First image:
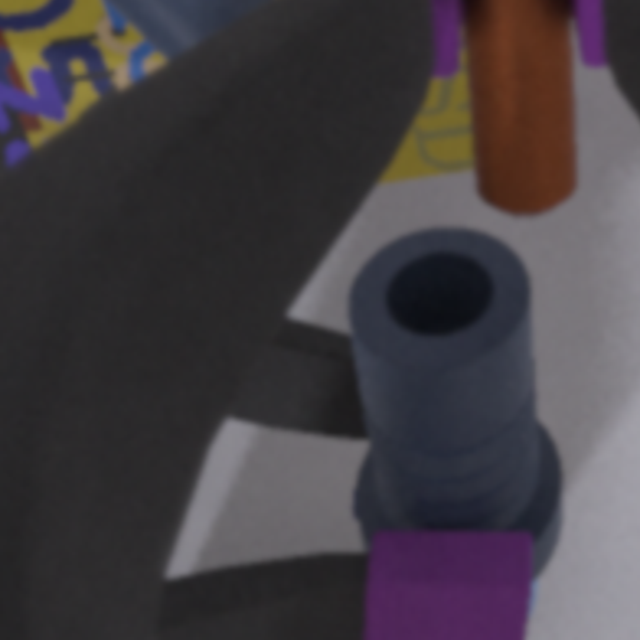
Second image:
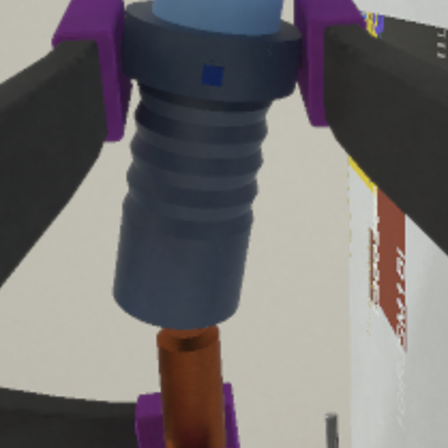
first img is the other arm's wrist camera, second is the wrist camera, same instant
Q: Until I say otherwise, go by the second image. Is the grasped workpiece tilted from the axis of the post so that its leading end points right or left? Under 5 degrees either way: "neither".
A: Left
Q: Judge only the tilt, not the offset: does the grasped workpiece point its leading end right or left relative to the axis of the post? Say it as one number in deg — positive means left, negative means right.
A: 11
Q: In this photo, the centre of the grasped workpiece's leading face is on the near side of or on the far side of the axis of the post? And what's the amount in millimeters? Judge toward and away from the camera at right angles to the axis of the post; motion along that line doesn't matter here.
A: Near side, 12 mm
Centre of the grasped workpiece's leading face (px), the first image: (440, 292)
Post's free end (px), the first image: (527, 196)
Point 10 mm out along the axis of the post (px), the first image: (531, 258)
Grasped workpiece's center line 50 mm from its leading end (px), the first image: (461, 501)
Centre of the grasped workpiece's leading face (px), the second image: (176, 295)
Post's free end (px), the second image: (187, 326)
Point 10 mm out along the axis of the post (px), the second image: (184, 282)
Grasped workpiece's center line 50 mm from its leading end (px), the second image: (212, 43)
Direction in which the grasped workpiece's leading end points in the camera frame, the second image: [-0.16, 0.96, 0.22]
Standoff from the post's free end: 14 mm
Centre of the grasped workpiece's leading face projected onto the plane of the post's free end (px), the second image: (181, 359)
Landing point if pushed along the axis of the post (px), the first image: (431, 206)
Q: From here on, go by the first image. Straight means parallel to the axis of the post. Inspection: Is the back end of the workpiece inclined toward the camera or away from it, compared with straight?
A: The back end is inclined 11° away from the camera.
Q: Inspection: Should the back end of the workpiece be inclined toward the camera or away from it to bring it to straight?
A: The back end should be inclined 11° toward the camera.
